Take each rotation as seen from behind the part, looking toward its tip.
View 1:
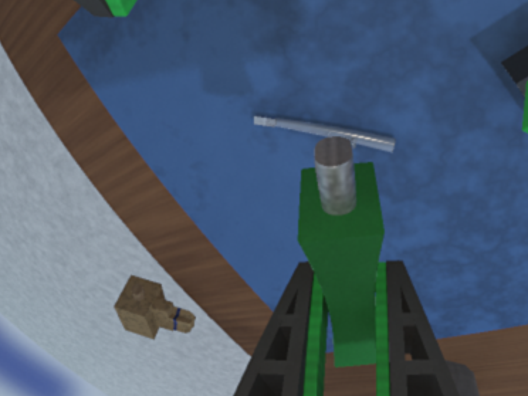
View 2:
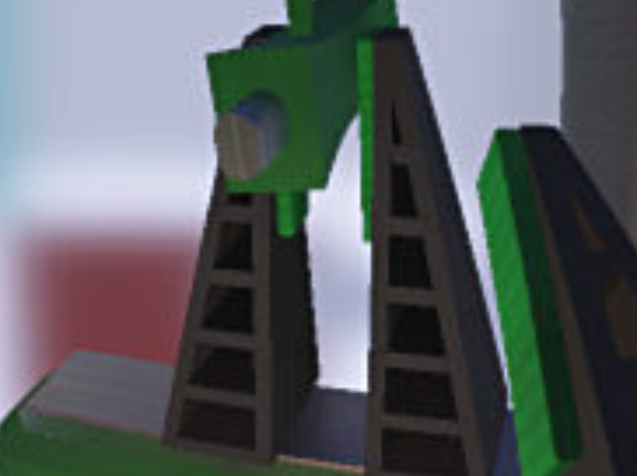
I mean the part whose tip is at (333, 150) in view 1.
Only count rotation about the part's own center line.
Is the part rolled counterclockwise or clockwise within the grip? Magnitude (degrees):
Clockwise, 5°
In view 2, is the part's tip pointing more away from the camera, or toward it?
Toward
